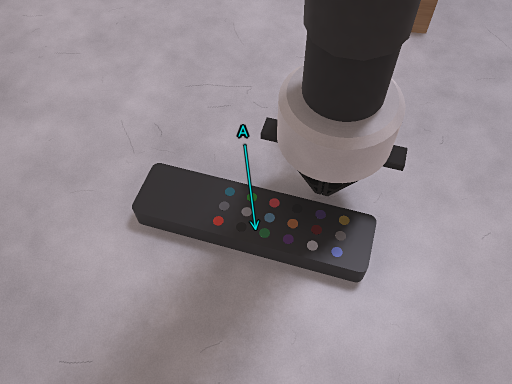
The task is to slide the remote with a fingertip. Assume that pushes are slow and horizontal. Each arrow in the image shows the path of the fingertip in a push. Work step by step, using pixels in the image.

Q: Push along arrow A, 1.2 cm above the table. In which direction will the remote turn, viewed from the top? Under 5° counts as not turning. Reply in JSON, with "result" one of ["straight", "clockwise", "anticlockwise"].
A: Center of mass: [252, 219]
Path: [244, 145] to [255, 229]
Looking along the push, its line passes 0.1 cm left of the center of mass.
That leaves almost no lever to turn it.
Answer: {"result": "straight"}
